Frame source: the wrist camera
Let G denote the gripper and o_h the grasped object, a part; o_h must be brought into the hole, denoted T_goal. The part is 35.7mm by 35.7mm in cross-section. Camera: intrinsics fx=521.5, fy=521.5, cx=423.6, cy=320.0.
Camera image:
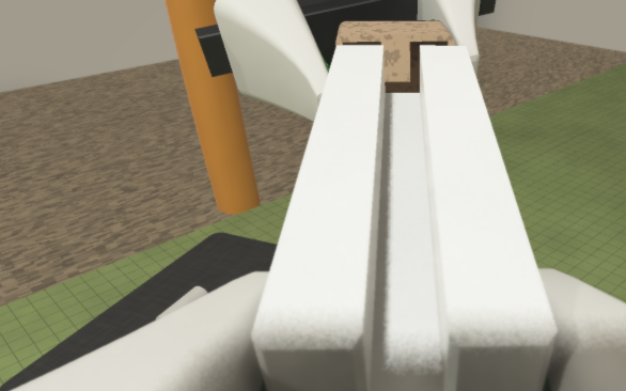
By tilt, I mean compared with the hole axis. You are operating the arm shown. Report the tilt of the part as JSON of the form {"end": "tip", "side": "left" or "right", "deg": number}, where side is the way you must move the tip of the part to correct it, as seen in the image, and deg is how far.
{"end": "tip", "side": "left", "deg": 3}

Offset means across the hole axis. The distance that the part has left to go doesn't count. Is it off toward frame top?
Yes

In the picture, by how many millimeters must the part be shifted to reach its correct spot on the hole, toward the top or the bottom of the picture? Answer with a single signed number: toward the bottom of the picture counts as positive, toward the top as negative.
+6.0 mm

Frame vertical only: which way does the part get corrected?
Toward the bottom

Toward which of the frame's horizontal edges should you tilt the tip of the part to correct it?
Toward the bottom edge

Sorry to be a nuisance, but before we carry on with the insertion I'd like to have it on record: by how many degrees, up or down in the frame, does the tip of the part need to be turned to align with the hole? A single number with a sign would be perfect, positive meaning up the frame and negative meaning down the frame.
-5°

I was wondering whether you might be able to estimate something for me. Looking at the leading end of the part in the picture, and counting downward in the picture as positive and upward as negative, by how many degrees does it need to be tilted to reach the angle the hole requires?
+5°
